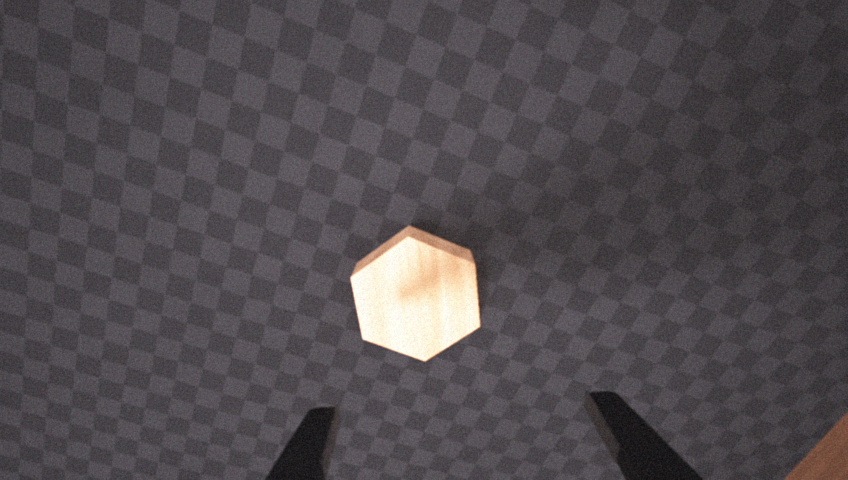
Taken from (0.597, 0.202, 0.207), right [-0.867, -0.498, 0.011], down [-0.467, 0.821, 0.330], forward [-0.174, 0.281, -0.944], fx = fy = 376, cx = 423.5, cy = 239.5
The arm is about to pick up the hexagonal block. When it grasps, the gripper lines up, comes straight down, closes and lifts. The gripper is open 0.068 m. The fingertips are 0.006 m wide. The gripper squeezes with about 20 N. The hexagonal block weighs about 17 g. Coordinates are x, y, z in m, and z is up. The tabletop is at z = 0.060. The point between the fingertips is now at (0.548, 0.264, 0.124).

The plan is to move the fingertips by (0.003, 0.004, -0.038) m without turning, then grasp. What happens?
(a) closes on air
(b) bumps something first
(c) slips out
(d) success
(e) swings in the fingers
a

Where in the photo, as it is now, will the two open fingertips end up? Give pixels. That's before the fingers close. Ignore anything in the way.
(347, 339) and (528, 329)

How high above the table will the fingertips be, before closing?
0.026 m

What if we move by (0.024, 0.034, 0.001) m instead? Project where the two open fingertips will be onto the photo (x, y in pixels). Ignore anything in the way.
(213, 463) and (446, 450)

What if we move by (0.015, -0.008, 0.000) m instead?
(302, 368) and (558, 353)

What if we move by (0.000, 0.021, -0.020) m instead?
(325, 409) and (522, 397)
